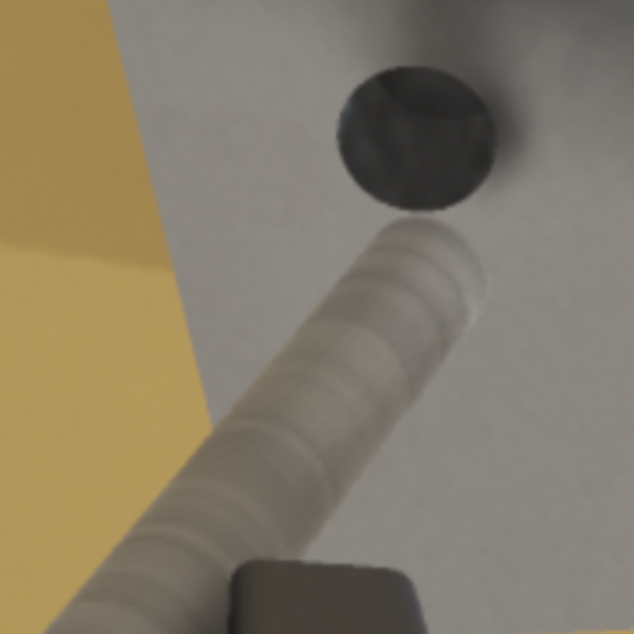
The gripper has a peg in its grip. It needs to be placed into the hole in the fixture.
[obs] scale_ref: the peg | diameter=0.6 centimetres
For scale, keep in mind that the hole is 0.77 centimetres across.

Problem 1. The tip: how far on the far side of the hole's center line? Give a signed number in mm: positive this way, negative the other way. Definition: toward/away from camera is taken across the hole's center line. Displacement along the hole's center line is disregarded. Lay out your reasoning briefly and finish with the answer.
Tip at (428, 274), hole at (416, 140)
Gap along the axis ≈ 7.6 mm
Pushed straight in, it lands at (448, 201)
Its miss has a component of 50.2 px further from the camera
Scale that way ≈ 18.61 px/mm
Offset = 50.2 / 18.61 = 2.7 mm
Final answer: 2.7

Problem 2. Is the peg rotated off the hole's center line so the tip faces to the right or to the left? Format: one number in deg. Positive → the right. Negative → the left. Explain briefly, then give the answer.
Tip at (428, 274)
20 mm back along its center line: (244, 509)
If it were straight, that would be at (362, 513)
The difference has a component of 114.5 px to the left
At about 25.67 px/mm, that's 114.5 / 25.67 = 4.5 mm
Its tail end leans asin(4.5 / 20) = 13° that way, so its tip points to the right
Final answer: 13

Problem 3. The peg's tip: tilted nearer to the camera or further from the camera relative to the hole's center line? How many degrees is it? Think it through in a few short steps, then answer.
Tip at (428, 274)
20 mm back along its center line: (244, 509)
If it were straight, that would be at (362, 513)
The difference has a component of 39.3 px further from the camera
At about 21.23 px/mm, that's 39.3 / 21.23 = 1.9 mm
Its tail end leans asin(1.9 / 20) = 5° that way, so its tip points nearer to the camera
Final answer: nearer, 5°
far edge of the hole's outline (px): (396, 208)
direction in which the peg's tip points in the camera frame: [0.42, -0.44, 0.80]
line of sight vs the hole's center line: 26°
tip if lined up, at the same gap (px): (394, 209)
